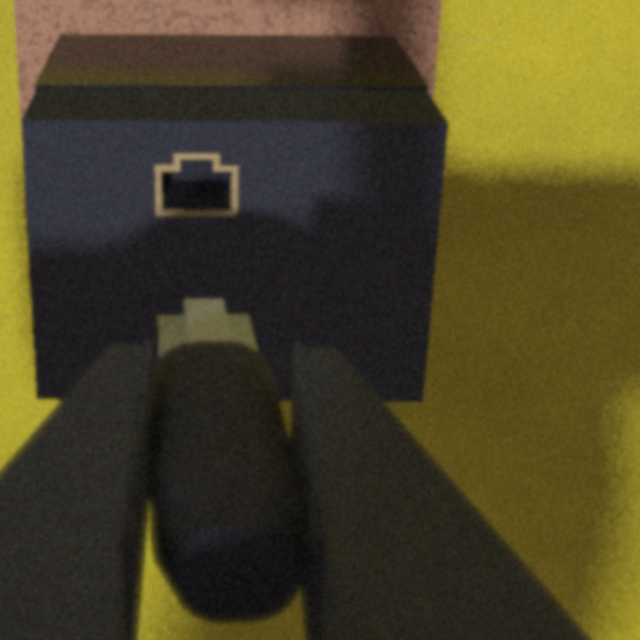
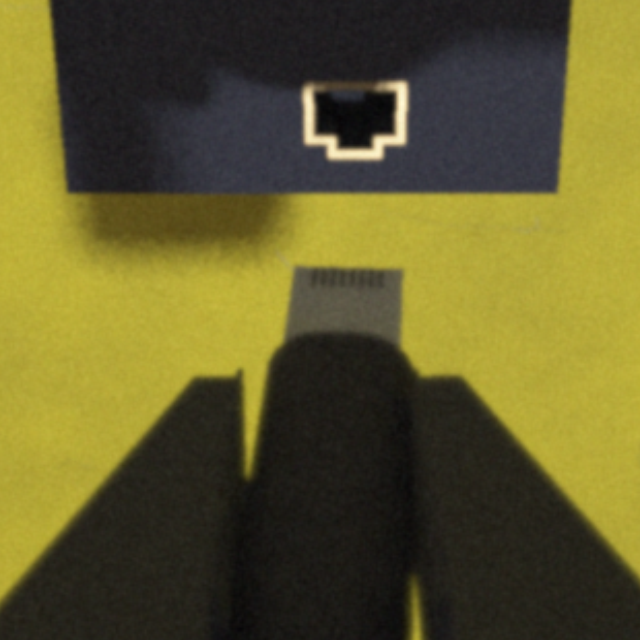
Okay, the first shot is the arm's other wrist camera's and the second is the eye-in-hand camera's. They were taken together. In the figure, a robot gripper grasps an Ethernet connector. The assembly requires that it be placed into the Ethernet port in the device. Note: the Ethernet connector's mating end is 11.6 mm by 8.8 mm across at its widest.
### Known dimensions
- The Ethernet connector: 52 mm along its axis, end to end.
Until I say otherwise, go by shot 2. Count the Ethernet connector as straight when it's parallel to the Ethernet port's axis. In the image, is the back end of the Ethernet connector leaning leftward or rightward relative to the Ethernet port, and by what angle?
Leftward, 3°

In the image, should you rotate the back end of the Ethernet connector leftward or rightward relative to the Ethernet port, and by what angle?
Rightward, 3°

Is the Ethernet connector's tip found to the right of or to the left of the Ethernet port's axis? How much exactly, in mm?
1.1 mm left

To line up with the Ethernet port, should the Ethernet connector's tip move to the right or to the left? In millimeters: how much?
1.1 mm right

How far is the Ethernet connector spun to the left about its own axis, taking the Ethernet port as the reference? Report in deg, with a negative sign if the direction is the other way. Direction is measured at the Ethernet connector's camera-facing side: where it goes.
0

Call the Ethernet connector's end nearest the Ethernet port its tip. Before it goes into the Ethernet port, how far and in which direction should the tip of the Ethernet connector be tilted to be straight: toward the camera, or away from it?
6° away from the camera

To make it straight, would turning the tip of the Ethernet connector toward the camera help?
No
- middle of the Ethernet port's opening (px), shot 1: (196,190)
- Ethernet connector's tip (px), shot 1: (203,338)
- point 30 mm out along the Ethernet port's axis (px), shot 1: (195,263)
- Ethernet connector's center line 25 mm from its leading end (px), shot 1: (216,427)
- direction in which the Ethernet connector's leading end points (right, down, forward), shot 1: [-0.05, -0.27, 0.96]
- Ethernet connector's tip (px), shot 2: (348,291)
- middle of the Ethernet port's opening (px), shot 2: (355,113)
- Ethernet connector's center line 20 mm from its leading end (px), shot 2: (338,411)
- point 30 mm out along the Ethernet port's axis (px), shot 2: (356,200)
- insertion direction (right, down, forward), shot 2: [0.03, -0.42, 0.91]
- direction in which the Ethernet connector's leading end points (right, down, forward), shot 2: [0.08, -0.51, 0.86]
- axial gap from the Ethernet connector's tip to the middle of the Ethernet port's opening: 53.1 mm
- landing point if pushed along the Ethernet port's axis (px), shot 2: (347,114)
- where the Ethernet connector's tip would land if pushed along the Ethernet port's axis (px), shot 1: (202,190)
